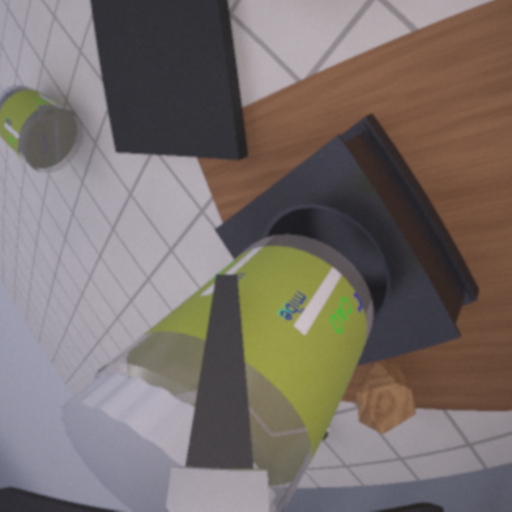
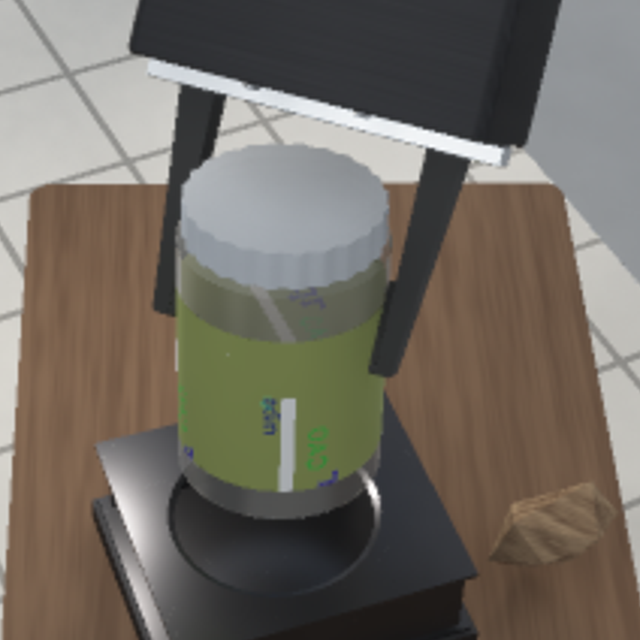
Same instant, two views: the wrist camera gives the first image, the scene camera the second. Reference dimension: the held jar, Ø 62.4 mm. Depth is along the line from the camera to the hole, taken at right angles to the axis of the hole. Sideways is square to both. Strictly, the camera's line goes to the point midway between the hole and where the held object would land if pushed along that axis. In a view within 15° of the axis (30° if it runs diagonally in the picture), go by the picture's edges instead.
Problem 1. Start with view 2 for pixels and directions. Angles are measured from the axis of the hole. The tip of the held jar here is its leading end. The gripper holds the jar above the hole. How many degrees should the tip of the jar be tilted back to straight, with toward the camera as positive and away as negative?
-10°

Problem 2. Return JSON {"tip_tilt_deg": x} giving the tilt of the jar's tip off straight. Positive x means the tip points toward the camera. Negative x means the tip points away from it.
{"tip_tilt_deg": 10}

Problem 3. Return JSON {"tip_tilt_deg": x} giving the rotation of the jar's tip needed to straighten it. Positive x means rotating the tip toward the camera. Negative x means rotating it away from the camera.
{"tip_tilt_deg": -10}

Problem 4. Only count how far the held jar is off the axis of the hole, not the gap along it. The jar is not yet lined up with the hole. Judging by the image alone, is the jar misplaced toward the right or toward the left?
Toward the right

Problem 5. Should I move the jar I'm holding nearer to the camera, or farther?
I should move it nearer.

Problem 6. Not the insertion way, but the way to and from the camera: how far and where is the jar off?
2.7 mm too far from the camera

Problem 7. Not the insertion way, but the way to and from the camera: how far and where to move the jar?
2.7 mm closer to the camera
